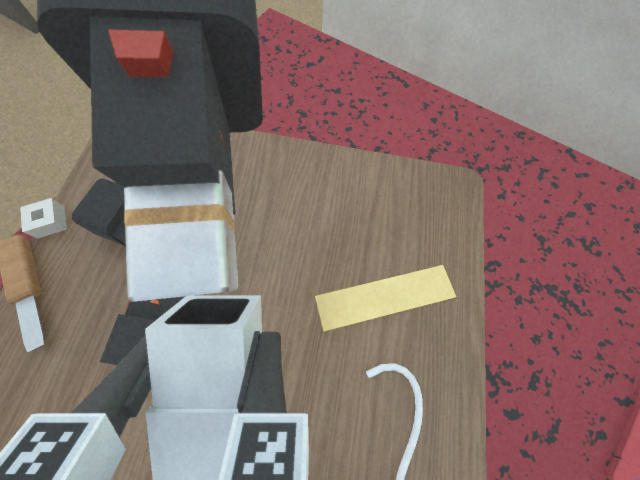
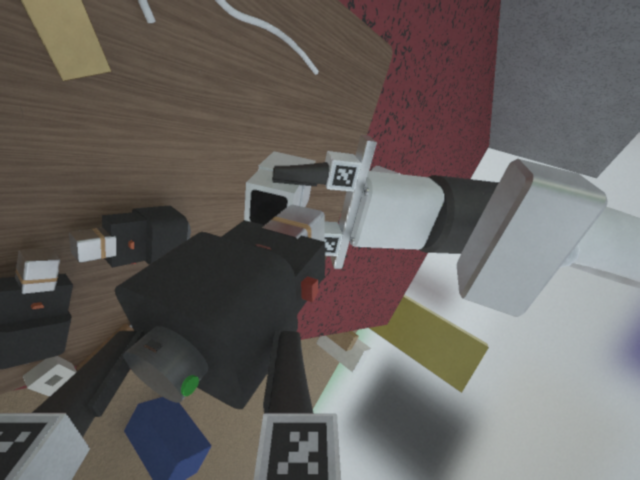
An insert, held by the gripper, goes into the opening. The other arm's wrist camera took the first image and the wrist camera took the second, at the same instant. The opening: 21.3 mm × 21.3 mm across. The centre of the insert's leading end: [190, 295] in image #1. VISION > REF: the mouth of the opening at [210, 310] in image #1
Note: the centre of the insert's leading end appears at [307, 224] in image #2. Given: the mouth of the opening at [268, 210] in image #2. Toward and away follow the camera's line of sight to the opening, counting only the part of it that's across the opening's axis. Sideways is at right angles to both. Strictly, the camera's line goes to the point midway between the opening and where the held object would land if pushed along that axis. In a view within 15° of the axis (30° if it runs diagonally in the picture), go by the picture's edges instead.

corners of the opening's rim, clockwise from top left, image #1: [160, 324], [191, 298], [251, 298], [235, 324]
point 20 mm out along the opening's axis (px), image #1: [207, 248]
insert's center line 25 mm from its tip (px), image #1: [185, 190]
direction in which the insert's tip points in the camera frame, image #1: [0.10, 0.99, -0.11]
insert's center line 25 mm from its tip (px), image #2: [281, 249]
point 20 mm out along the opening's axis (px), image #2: [256, 226]
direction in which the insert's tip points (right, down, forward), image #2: [0.45, -0.51, 0.74]
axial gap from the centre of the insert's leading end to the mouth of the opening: 13.9 mm
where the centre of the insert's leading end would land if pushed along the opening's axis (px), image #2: [312, 212]
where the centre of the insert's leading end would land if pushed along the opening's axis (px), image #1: [194, 350]

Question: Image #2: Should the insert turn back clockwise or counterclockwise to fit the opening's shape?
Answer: clockwise

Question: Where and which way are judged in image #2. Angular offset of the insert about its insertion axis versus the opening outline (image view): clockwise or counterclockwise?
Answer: counterclockwise

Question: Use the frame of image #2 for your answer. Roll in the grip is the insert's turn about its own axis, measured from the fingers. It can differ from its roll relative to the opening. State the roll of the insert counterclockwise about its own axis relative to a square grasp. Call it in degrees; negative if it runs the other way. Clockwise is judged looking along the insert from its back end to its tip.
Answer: 1

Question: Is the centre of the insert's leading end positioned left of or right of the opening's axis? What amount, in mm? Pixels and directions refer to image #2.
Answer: right, 22.1 mm

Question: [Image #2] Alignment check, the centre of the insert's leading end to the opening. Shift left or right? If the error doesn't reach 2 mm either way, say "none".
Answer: left

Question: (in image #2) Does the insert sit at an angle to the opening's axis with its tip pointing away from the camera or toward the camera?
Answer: toward

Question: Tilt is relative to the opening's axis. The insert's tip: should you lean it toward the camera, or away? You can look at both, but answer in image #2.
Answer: away

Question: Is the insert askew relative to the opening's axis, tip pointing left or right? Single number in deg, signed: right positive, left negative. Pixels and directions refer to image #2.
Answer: 14

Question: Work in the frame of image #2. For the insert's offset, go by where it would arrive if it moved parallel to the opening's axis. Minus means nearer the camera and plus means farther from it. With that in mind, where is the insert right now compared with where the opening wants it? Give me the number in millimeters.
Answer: -12.5 mm

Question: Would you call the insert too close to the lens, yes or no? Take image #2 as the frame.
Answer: Yes
